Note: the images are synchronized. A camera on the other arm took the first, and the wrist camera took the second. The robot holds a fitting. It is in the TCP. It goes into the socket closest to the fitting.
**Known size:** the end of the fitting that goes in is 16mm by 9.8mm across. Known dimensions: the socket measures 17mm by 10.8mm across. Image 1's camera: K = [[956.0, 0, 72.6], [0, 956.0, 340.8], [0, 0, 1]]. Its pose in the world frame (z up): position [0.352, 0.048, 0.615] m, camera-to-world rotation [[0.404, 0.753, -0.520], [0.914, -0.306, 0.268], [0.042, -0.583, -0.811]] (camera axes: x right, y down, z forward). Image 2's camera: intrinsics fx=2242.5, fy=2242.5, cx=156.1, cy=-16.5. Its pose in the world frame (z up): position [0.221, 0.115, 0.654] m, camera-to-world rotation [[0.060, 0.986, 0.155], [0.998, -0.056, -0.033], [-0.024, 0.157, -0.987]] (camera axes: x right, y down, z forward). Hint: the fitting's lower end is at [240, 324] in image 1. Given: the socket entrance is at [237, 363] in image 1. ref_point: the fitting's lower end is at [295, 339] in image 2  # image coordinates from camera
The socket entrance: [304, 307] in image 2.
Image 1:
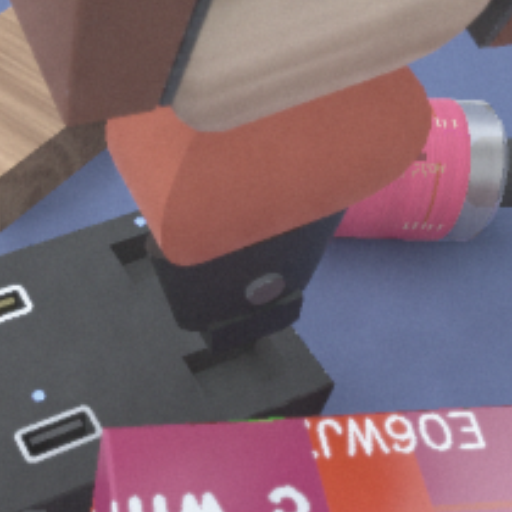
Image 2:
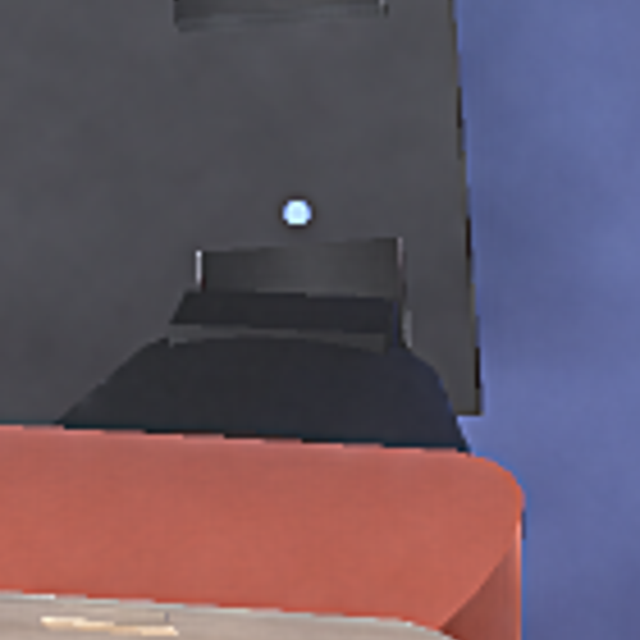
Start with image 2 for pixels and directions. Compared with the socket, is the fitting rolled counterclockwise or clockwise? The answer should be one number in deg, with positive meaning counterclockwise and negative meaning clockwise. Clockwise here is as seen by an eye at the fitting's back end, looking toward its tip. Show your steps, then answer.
Across its tip, its midline runs from [216, 335] to [375, 343]
Matched to the socket, that would run from [216, 341] to [374, 337]
So it's rolled about 4° clockwise
So: -4
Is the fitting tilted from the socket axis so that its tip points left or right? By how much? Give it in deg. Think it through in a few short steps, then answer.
Tip at [295, 339]
30 mm back along its center line: [240, 502]
If it were straight, that would be at [312, 483]
The difference has a component of 73.6 px left
At about 15.33 px/mm, that's 73.6 / 15.33 = 4.8 mm
Its back end leans asin(4.8 / 30) = 9° that way, so its tip points right
So: right, 9°
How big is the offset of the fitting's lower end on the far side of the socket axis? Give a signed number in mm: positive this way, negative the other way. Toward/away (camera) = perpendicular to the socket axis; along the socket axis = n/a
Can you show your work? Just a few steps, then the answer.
Image 2: tip at [295, 339], socket at [304, 307]
Image 1: tip at [240, 324], socket at [237, 363]
Let g be the gap along the axis, d the offset away from image 2's camera, and s the offset to the right in image 2
s ≈ -1.1 mm
In image 2 it looks 2.4 mm out along the axis: 0.3 g + 0.95 d + 0.01 s = 2.4
In image 1 it looks 6.6 mm out along the axis: 0.59 g - 0.54 d + 0.6 s = 6.6
Solving: g = 11.3 mm, d = -1.0 mm
So: -1.0
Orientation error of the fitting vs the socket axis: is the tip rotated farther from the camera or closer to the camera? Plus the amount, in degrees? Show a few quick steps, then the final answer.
Tip at [295, 339]
30 mm back along its center line: [240, 502]
If it were straight, that would be at [312, 483]
The difference has a component of 12.4 px farther from the camera
At about 14.61 px/mm, that's 12.4 / 14.61 = 0.8 mm
Its back end leans asin(0.8 / 30) = 2° that way, so its tip points closer to the camera
So: closer, 2°
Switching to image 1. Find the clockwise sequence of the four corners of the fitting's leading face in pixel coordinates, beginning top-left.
[197, 319], [263, 294], [283, 329], [216, 355]
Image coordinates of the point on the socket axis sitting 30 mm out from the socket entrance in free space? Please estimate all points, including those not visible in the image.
[272, 254]
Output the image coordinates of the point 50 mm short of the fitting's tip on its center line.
[266, 120]
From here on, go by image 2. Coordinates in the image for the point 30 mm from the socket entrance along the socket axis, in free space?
[322, 435]
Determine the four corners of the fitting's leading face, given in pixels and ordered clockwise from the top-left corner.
[215, 289], [375, 296], [375, 389], [216, 381]
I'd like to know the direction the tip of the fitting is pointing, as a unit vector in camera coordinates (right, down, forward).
[0.18, -0.20, 0.96]
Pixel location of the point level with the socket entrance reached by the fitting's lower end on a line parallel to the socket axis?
[290, 296]
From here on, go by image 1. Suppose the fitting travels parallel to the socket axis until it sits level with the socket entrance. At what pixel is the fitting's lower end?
[228, 361]
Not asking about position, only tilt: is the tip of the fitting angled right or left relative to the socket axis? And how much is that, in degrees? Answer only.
right, 5°
